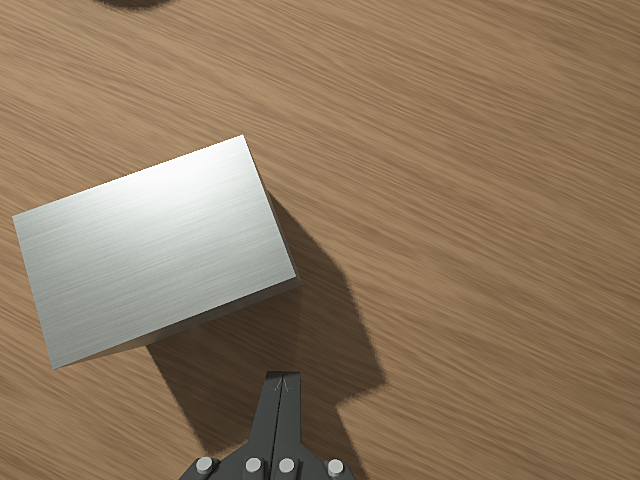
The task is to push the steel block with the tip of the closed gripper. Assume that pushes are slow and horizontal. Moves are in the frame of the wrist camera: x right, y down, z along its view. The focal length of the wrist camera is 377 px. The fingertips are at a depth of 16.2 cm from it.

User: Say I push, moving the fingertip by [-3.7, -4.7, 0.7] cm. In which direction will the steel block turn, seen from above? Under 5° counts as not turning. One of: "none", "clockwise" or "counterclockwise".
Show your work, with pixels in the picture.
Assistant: The push goes from [284, 386] to [203, 275].
In the picture, it goes mostly up.
The center of mass is at [186, 257]. Projected to the push's height, it's at [194, 260].
The push's line passes through the center of mass.
Pushing up, through the center of mass, slides it with almost no turn.
Answer: none
